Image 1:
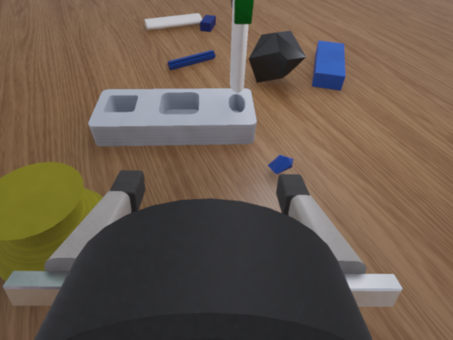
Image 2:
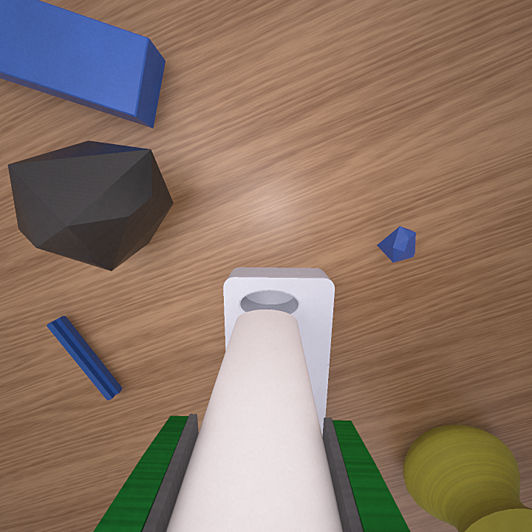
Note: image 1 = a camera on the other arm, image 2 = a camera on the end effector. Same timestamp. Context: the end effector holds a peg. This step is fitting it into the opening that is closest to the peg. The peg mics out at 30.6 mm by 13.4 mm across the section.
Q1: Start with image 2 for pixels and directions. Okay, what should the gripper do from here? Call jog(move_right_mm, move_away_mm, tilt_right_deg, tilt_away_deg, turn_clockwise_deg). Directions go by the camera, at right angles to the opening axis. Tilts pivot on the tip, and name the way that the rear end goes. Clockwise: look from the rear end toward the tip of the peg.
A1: jog(1.0, -0.8, 0, 0, 0)
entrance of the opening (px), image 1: (236, 102)
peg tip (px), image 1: (236, 84)
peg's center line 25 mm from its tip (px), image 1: (238, 59)
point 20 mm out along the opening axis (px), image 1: (237, 84)
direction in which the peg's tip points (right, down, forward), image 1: [-0.02, 0.69, 0.72]
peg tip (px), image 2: (266, 322)
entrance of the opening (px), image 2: (269, 305)
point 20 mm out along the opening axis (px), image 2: (268, 320)
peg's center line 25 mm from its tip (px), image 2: (265, 350)
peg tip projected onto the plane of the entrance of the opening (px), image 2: (267, 306)
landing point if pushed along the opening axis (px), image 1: (235, 101)
